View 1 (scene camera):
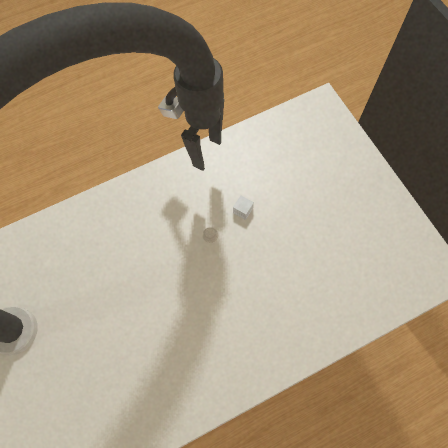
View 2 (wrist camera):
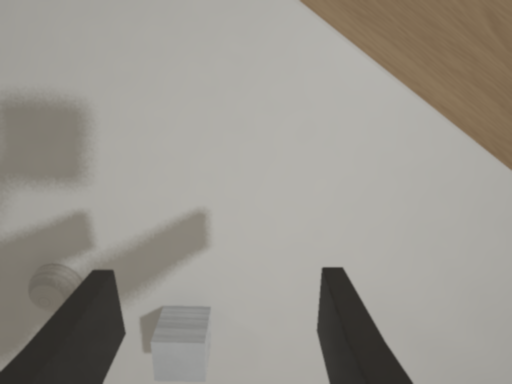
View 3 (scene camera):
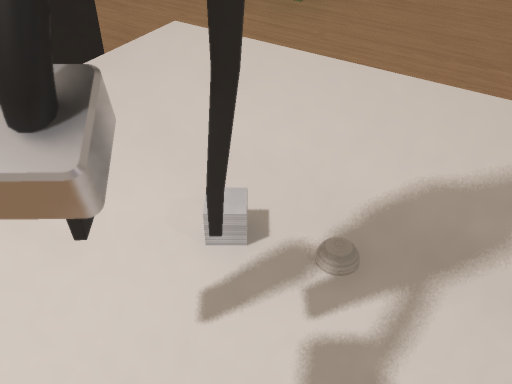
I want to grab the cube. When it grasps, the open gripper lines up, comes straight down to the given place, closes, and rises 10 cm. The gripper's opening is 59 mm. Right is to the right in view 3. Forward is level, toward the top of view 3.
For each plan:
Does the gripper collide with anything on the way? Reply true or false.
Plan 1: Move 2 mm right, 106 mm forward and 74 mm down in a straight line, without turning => true
